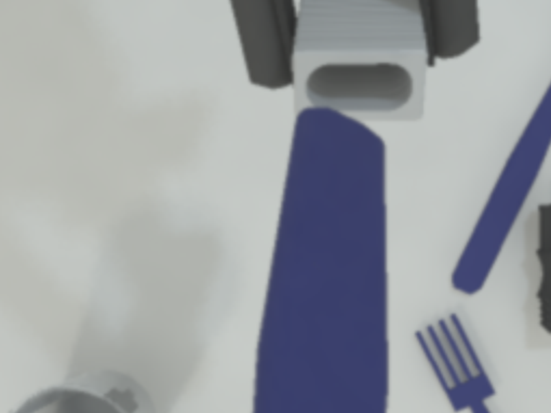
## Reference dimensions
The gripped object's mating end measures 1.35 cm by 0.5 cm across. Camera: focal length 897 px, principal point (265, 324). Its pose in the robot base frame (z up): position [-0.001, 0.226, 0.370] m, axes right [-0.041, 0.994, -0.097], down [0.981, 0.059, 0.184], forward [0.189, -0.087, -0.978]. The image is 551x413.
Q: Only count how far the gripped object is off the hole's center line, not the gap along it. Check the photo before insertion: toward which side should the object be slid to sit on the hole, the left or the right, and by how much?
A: The right, 2.6 mm
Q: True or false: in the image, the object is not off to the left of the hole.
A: False
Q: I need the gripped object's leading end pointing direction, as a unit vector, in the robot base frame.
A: [-0.45, -0.01, -0.89]
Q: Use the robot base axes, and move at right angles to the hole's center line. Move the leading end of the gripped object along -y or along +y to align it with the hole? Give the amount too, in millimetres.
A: 2.6 mm +y
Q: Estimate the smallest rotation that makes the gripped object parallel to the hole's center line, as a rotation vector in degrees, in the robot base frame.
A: [-1, 3, 1]
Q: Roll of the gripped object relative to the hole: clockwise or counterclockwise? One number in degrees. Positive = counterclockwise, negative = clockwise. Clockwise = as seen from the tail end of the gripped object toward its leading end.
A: -26.0
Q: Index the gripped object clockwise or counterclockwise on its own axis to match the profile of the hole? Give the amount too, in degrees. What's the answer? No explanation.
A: 26.0° counterclockwise
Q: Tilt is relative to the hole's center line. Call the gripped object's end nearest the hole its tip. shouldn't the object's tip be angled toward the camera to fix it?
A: yes
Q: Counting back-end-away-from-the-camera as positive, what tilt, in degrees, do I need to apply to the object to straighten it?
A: 2.9 degrees
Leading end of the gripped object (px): (341, 123)
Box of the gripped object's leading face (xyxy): [315, 106, 367, 140]
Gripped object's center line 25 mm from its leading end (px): (334, 212)
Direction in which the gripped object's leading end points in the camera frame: [0.10, -0.61, 0.79]
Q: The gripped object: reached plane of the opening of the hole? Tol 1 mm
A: No
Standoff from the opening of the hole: 11.2 mm
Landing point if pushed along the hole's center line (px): (342, 88)
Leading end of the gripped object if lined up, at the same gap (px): (359, 122)
